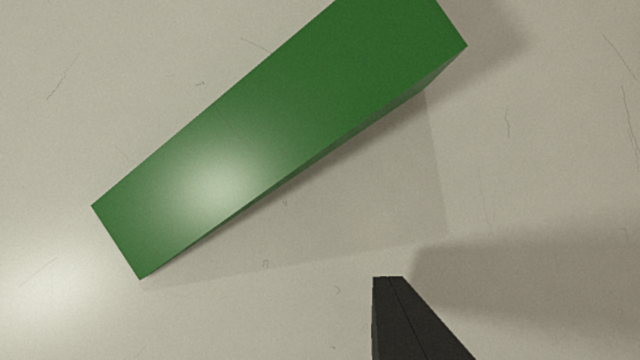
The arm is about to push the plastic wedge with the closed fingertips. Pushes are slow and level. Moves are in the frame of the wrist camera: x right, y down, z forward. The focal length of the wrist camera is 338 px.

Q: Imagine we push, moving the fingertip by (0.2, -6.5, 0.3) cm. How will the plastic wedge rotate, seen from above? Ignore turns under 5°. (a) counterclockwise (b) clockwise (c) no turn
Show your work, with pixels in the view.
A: The push goes from (385, 300) to (391, 77).
In the view, it goes mostly up.
The center of mass is at (298, 112).
The push's line passes right of the center of mass.
Pushing up, right of the center of mass, turns it counterclockwise.
Answer: a

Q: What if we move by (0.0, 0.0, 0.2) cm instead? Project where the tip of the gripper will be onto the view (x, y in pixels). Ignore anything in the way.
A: (383, 297)
